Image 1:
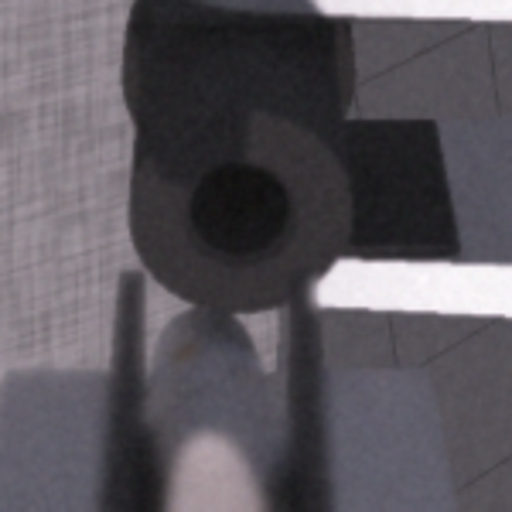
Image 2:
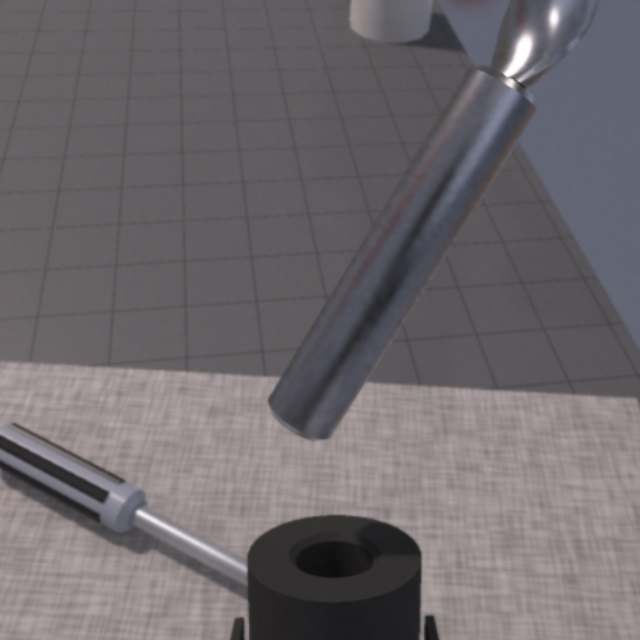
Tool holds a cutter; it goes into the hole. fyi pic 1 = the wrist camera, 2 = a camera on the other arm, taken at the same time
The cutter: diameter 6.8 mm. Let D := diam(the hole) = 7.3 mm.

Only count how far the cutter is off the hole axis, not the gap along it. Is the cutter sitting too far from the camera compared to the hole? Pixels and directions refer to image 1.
Yes
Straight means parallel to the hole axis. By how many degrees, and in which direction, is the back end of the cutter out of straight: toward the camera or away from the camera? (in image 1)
31°, toward the camera
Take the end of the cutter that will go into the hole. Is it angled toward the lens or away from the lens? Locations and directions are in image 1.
Away from the lens
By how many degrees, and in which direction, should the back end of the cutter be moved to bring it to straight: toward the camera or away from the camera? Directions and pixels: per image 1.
31°, away from the camera
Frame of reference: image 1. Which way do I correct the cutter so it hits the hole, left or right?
right
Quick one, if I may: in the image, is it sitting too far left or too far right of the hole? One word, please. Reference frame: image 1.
left
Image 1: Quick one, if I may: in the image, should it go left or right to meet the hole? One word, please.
right
